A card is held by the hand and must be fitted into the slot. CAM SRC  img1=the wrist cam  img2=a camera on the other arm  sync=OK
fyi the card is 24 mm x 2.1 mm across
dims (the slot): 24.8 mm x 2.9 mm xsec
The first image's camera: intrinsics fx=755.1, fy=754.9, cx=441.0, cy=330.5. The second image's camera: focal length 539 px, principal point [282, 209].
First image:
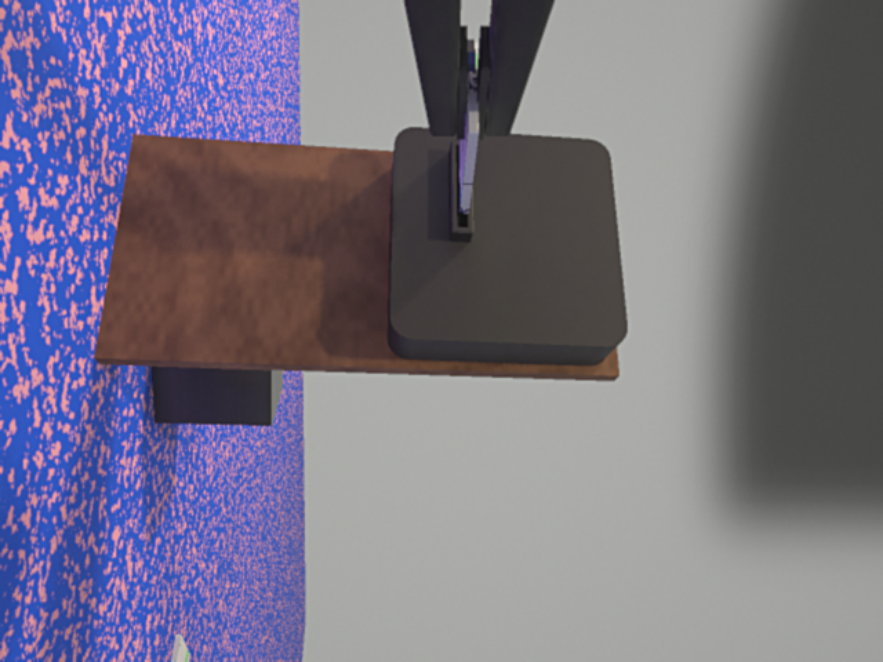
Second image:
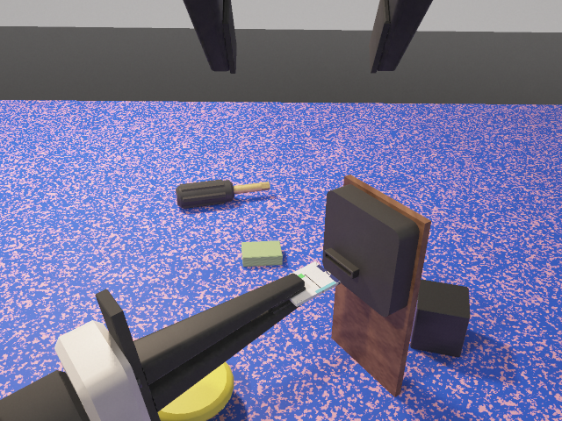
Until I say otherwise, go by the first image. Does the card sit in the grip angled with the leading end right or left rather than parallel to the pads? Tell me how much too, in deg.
2 degrees left

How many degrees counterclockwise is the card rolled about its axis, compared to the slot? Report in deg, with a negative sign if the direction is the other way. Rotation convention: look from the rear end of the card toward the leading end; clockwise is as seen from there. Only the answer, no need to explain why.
0

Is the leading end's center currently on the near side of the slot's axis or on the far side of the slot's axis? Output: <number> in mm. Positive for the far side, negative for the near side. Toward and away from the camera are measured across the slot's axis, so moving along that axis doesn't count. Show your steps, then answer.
The first image: leading end at [463, 170], slot at [462, 185]
The second image: leading end at [327, 272], slot at [337, 264]
Let g be the gap along the axis, d the offset away from the first image's camera, and s the offset to the right in the first image
s ≈ -0.5 mm
In the first image it looks 3.5 mm out along the axis: 0.55 g + 0.84 d = 3.5
In the second image it looks 7.5 mm out along the axis: 0.84 g + 0.29 d - 0.46 s = 7.5
Solving: g = 9.3 mm, d = -1.9 mm
Answer: -1.9

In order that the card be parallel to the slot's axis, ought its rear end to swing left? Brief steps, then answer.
Leading end at [463, 170]
30 mm back along its center line: [471, 90]
If it were straight, that would be at [484, 90]
The difference has a component of 12.4 px left
At about 4.76 px/mm, that's 12.4 / 4.76 = 2.6 mm
Its rear end leans asin(2.6 / 30) = 5° that way, so its leading end points right
Answer: no
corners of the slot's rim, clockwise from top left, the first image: [456, 144], [467, 145], [468, 227], [457, 227]
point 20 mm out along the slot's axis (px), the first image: [474, 139]
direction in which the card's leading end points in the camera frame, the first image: [-0.03, 0.37, 0.93]
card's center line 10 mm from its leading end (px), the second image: [314, 278]
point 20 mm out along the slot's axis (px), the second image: [312, 275]
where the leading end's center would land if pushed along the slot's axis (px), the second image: [339, 267]
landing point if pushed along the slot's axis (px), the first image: [458, 191]
